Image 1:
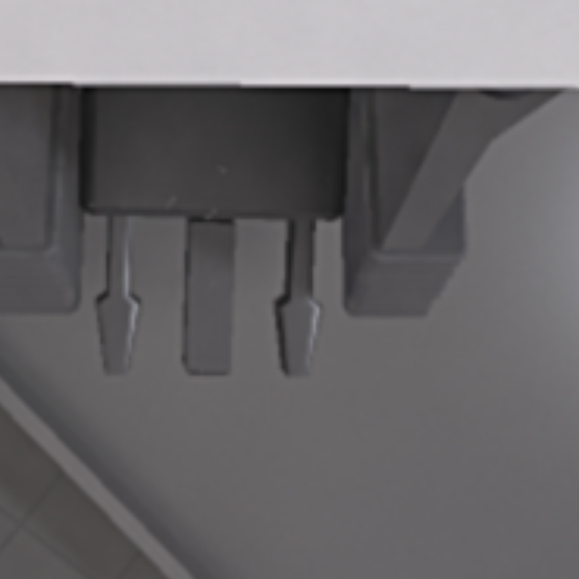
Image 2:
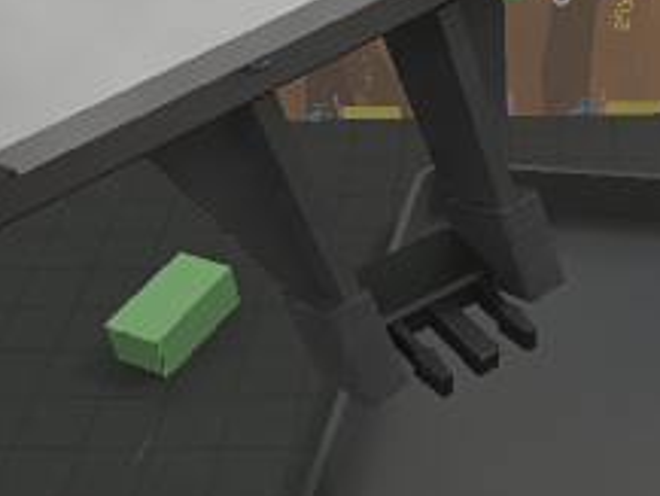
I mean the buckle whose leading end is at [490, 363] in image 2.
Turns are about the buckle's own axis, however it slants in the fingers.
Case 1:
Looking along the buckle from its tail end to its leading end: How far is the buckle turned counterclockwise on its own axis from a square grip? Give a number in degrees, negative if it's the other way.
5.6
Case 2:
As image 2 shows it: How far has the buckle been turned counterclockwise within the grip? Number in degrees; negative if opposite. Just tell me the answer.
-5.6
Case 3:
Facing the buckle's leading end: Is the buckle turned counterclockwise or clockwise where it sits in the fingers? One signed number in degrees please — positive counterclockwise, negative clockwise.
-5.6
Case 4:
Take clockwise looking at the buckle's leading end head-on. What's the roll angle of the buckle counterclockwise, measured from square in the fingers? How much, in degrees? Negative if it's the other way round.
-5.6
